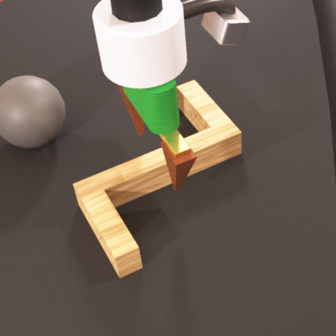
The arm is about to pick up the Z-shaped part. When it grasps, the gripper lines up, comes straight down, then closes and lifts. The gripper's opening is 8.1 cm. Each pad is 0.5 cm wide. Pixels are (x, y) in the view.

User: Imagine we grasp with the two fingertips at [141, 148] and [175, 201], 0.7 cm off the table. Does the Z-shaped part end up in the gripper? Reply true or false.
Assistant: true
